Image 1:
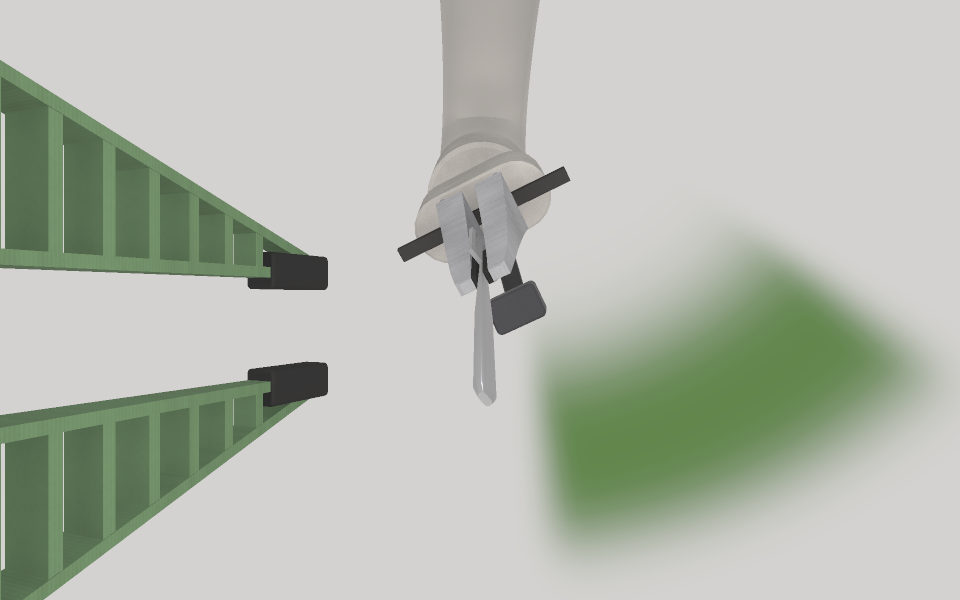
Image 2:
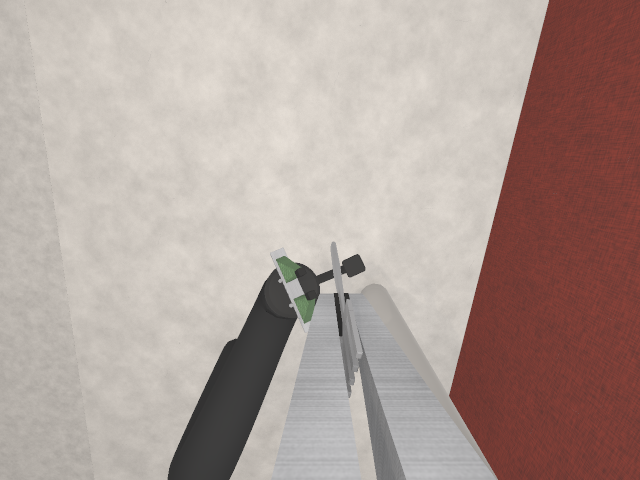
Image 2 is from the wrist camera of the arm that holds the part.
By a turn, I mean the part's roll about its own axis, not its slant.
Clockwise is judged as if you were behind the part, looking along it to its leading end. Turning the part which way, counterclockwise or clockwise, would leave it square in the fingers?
counterclockwise
